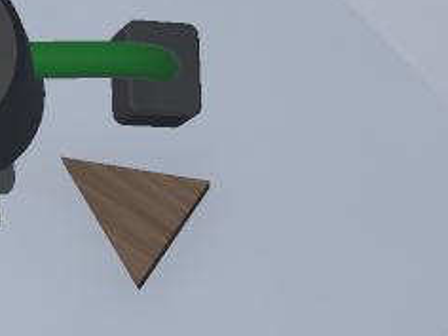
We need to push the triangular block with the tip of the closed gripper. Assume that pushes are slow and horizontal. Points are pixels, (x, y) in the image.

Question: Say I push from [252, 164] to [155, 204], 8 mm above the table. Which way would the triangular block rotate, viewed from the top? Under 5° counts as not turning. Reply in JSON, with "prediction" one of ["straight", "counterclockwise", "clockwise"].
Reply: {"prediction": "straight"}
